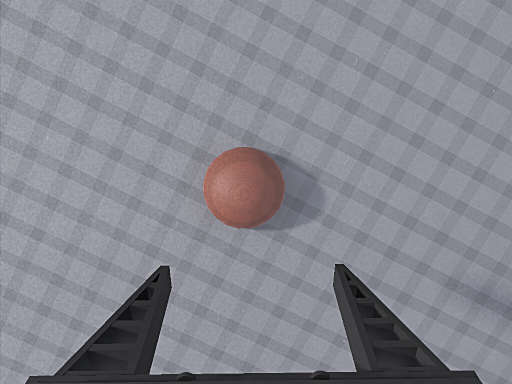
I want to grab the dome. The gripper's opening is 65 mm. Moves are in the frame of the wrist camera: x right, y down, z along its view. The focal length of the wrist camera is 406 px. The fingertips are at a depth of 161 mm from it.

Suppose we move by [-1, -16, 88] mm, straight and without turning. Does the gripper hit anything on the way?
Yes

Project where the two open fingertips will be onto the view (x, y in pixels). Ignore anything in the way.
[199, 221] and [304, 220]

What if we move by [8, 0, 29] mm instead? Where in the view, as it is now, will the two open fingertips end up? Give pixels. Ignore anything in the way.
[199, 263] and [338, 262]

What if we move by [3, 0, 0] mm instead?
[177, 276] and [340, 275]
